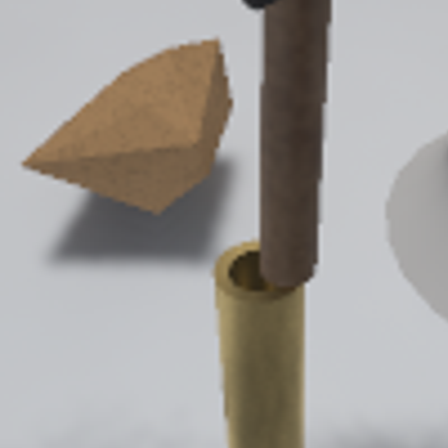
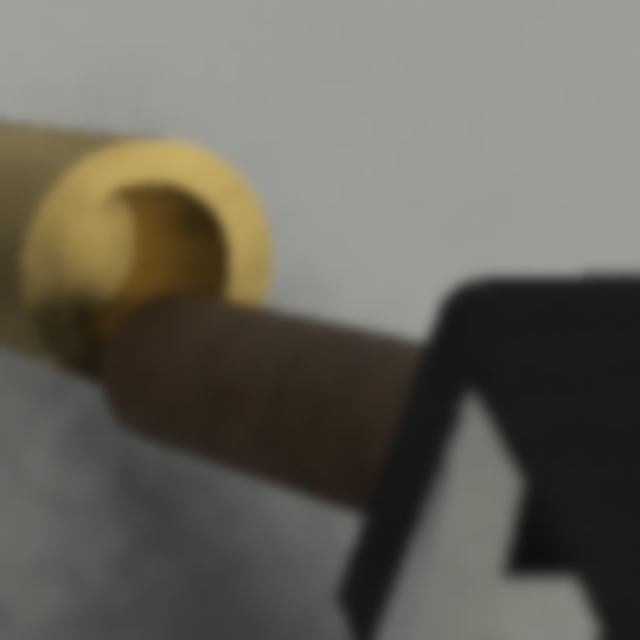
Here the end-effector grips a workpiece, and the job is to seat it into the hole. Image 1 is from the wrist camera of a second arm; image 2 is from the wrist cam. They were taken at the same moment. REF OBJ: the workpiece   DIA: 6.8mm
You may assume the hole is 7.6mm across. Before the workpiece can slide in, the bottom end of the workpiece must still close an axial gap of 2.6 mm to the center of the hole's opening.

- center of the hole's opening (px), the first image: (259, 270)
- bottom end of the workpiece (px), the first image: (288, 267)
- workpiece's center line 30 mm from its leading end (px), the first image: (295, 46)
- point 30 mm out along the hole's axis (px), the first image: (253, 62)
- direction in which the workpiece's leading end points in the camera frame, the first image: [-0.06, 0.64, 0.77]
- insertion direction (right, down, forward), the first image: [-0.04, 0.61, 0.79]
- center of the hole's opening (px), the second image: (147, 267)
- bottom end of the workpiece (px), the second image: (175, 368)
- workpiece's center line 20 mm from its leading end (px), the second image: (375, 424)
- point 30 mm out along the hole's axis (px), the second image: (425, 336)
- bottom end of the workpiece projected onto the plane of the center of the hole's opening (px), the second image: (155, 361)
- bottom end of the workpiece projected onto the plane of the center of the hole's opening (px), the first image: (288, 283)
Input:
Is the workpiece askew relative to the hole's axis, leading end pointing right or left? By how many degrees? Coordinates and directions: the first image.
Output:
left, 1°
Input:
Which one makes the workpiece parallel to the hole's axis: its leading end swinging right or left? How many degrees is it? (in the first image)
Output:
right, 1°
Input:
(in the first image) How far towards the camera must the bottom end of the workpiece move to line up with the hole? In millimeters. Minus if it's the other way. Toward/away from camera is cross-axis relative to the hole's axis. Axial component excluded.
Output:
-2
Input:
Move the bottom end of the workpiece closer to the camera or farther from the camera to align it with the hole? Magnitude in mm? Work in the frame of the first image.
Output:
farther, 2 mm
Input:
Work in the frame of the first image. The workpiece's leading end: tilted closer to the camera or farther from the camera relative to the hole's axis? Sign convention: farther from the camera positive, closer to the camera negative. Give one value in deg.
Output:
-2
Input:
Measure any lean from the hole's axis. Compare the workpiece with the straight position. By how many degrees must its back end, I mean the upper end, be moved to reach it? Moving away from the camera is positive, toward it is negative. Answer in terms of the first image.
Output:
-2°
